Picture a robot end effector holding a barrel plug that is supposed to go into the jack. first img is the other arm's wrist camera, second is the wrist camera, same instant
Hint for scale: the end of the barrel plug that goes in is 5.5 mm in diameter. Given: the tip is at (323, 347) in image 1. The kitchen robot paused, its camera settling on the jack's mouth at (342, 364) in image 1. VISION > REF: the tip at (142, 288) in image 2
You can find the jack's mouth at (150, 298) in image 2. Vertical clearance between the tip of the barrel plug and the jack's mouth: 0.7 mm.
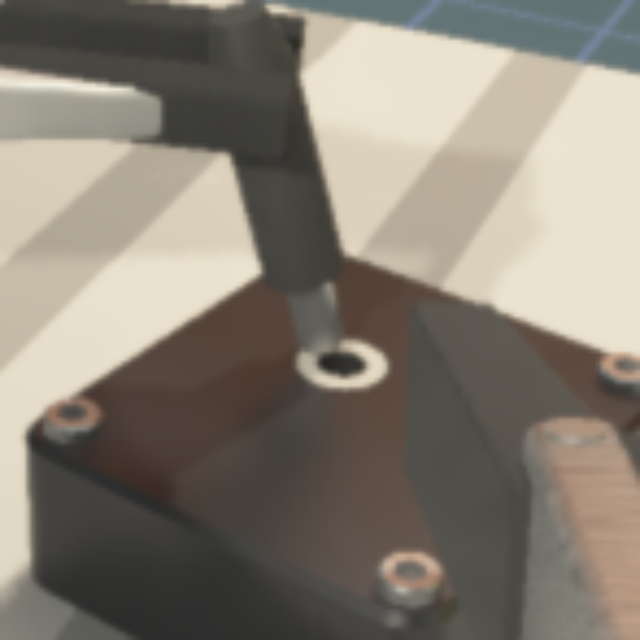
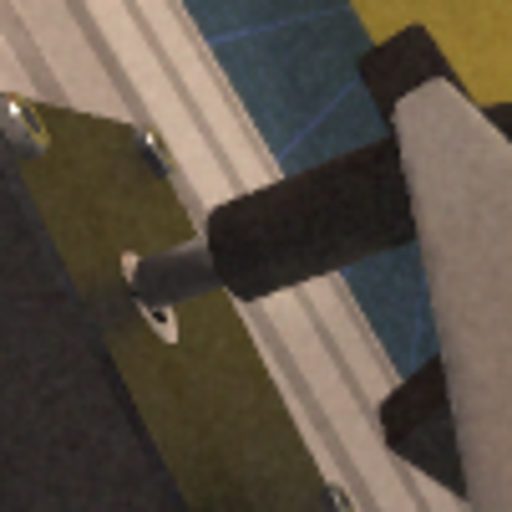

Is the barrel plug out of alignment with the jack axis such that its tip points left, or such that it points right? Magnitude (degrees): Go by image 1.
15° right

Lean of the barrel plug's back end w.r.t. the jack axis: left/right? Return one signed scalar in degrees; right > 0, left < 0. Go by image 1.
-15

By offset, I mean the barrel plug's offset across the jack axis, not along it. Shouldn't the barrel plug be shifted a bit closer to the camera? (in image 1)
Yes

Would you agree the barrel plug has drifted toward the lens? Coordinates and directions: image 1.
No

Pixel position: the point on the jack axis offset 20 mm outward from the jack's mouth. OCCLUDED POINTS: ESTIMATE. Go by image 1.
(352, 216)

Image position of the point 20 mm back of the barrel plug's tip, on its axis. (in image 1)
(287, 204)

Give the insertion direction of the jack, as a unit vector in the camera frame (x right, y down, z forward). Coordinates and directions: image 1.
[-0.01, 0.87, 0.50]

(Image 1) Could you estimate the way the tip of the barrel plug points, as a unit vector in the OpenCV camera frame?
[0.25, 0.84, 0.48]

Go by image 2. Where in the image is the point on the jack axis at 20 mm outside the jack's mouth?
(316, 204)

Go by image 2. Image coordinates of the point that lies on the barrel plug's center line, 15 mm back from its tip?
(268, 240)

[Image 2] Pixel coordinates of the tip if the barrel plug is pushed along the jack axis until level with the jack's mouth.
(136, 291)

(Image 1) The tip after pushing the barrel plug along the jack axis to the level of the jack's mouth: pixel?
(323, 351)

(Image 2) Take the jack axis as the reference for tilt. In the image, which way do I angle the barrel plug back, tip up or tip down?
Tip down
